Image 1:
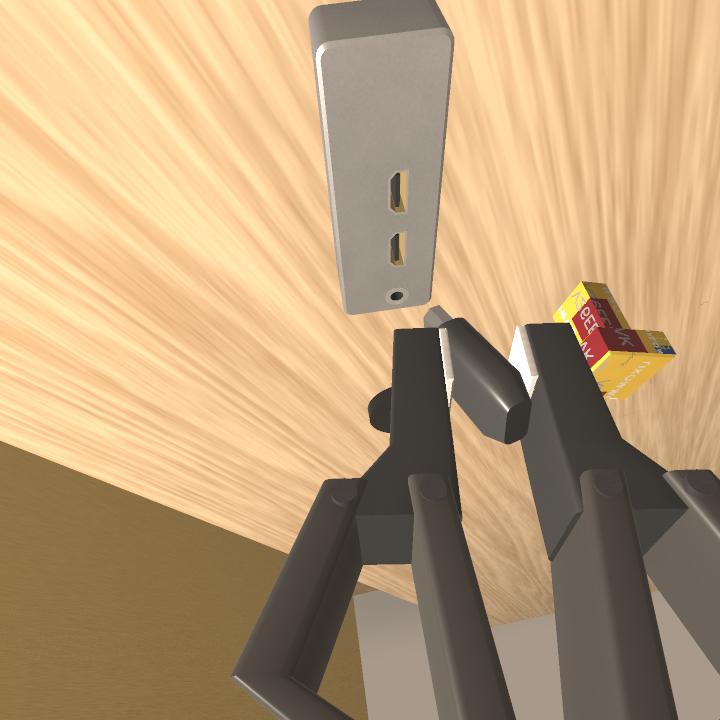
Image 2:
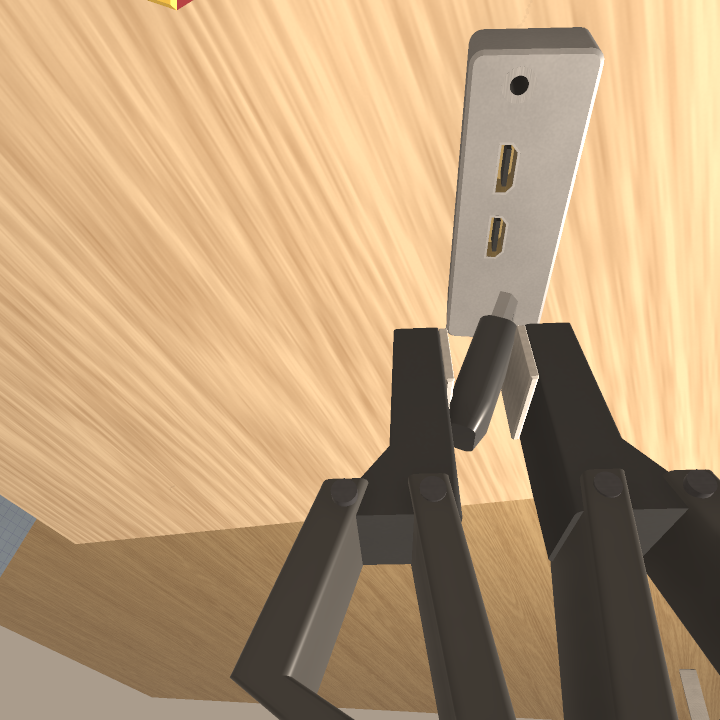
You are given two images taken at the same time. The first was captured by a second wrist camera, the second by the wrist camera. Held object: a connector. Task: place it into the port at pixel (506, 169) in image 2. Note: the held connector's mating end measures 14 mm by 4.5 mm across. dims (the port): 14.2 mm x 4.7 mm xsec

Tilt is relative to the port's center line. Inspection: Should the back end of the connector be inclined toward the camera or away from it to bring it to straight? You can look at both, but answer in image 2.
The back end should be inclined 10° toward the camera.
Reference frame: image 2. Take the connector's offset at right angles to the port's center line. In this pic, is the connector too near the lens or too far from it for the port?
Too far
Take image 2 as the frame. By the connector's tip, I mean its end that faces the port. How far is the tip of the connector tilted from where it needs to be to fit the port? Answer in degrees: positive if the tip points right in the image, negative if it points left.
+19°
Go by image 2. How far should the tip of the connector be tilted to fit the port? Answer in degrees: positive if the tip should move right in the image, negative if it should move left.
-19°
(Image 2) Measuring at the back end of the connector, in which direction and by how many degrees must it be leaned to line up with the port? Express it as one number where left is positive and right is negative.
-19°
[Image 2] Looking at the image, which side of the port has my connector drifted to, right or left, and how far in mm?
Left, 3.6 mm
